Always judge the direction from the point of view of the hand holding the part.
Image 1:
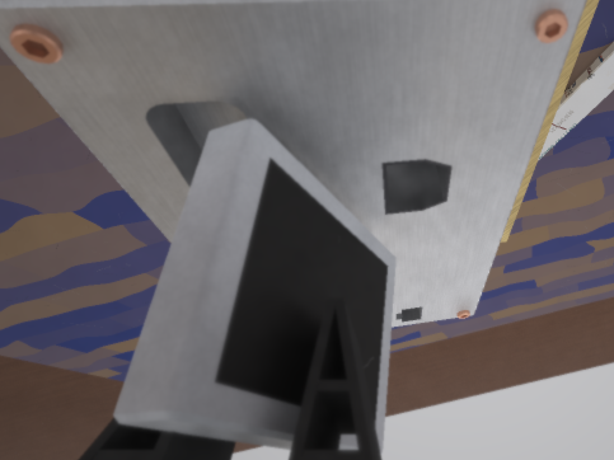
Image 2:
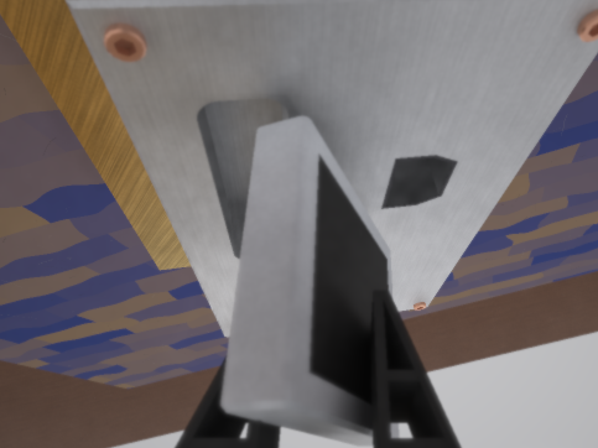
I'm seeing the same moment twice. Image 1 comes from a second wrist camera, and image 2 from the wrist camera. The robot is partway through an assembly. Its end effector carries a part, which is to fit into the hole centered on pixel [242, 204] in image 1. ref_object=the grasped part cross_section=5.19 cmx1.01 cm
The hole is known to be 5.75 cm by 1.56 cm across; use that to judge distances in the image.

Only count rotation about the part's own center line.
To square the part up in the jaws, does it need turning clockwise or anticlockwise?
clockwise
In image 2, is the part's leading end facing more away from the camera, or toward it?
away
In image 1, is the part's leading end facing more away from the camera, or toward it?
away
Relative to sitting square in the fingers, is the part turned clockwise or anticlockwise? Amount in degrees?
anticlockwise, 20°
